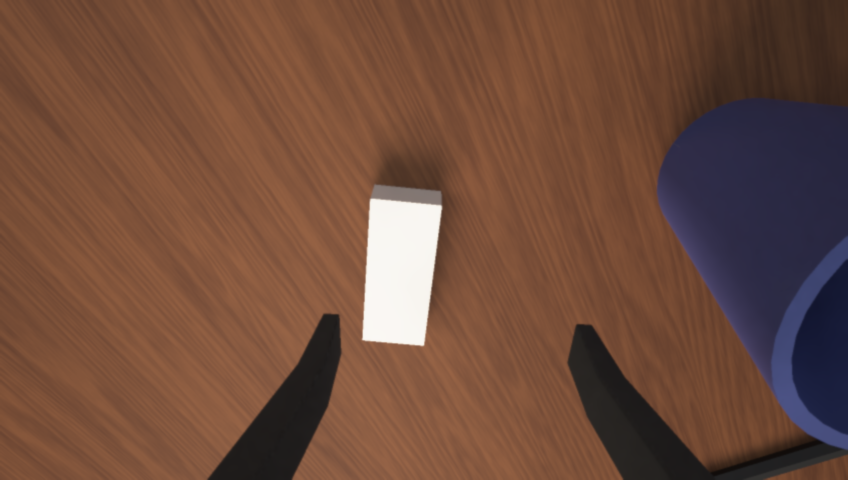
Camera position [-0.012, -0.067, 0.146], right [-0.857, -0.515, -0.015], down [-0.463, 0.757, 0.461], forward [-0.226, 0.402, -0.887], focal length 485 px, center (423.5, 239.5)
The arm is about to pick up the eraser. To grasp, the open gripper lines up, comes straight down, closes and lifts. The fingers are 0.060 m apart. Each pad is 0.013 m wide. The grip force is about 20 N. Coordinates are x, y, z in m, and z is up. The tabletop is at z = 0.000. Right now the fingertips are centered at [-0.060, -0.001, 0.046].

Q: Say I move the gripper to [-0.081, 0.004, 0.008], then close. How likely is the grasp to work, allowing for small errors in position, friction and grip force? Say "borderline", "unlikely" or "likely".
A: unlikely

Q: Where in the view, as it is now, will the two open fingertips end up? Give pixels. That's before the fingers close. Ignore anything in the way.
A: [408, 299] and [582, 307]

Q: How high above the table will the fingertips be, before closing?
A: 0.008 m

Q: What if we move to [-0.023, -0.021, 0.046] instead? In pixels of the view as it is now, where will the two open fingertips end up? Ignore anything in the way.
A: [232, 207] and [497, 218]

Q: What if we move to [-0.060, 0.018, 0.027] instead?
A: [322, 339] and [515, 347]

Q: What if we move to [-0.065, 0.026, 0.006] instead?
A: [339, 320] and [506, 327]
